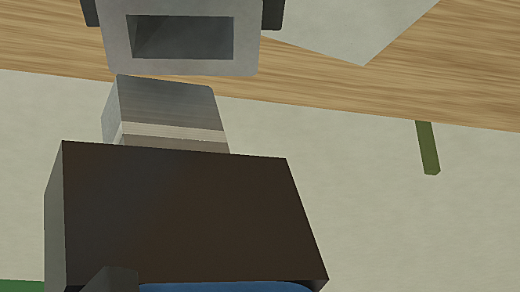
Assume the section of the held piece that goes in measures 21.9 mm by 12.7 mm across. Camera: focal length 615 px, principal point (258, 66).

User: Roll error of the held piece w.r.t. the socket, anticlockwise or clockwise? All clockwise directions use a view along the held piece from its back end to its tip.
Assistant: Clockwise
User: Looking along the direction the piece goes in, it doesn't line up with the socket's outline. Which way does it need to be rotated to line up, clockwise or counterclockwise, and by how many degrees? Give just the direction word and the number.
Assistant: counterclockwise 22
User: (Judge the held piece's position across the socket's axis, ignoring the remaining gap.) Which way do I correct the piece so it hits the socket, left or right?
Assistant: right
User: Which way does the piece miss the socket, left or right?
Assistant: left
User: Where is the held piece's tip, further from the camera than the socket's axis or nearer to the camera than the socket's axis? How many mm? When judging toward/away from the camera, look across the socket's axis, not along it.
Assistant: Further, 10 mm
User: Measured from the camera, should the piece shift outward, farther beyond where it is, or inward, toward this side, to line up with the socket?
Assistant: Inward
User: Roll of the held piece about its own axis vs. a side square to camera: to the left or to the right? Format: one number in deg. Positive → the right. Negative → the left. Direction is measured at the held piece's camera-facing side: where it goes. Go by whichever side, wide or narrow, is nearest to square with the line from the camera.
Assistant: 25
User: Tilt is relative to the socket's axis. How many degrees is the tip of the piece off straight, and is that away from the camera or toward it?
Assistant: 8°, away from the camera
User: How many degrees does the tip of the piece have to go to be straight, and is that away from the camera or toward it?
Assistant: 8°, toward the camera
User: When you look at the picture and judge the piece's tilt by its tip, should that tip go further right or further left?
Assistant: The tip should go further right.
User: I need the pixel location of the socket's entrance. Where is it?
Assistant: (181, 38)
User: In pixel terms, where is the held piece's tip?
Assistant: (156, 99)
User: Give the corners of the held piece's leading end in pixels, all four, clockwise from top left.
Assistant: (117, 73), (208, 85), (190, 122), (103, 113)
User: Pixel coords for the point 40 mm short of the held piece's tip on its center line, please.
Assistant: (185, 258)
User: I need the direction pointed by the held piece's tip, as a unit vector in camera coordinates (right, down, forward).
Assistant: [-0.25, -0.67, 0.70]
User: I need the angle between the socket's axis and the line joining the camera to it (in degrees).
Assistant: 47°
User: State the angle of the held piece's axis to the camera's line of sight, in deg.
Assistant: 46°
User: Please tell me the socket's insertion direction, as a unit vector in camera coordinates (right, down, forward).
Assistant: [-0.02, -0.76, 0.65]
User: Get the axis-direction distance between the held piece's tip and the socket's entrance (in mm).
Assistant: 10 mm
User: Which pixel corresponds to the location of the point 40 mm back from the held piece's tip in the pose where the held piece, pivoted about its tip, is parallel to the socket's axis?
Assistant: (137, 274)
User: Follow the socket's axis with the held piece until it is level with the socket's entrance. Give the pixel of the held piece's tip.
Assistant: (160, 65)
